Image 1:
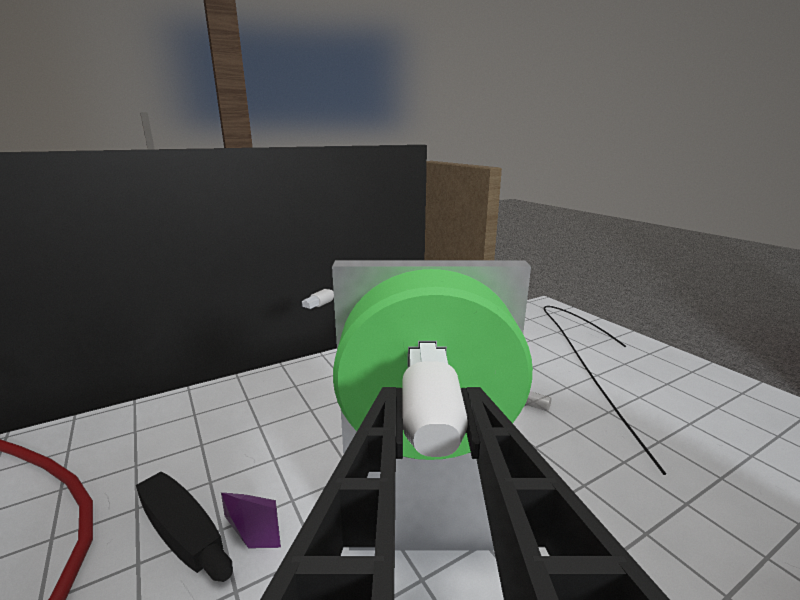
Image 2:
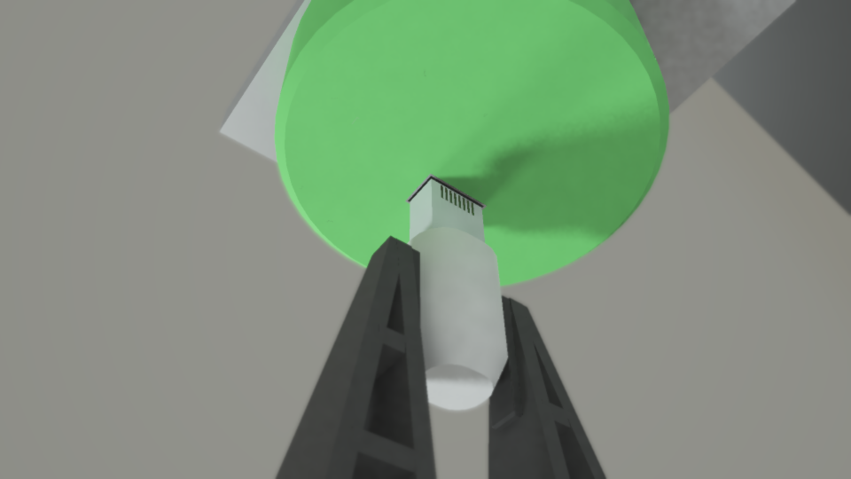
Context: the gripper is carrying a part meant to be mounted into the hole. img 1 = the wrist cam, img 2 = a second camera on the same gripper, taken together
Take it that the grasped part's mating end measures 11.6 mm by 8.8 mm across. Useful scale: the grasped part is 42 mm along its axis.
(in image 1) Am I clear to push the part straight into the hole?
Yes. It's lined up and straight, so guide it straight in.
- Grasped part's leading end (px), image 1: [427, 357]
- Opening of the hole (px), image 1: [427, 357]
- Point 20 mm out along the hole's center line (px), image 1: [431, 390]
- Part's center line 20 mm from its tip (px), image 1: [431, 391]
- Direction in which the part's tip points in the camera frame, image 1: [0.00, -0.37, 0.93]
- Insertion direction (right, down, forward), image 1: [0.00, -0.37, 0.93]
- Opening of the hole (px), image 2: [445, 203]
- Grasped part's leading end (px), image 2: [446, 203]
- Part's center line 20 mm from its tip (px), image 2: [449, 281]
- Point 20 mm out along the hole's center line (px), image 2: [449, 280]
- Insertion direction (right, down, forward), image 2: [0.00, -0.69, 0.73]
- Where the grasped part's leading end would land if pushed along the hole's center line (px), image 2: [445, 203]
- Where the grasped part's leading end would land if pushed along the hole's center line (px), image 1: [427, 357]
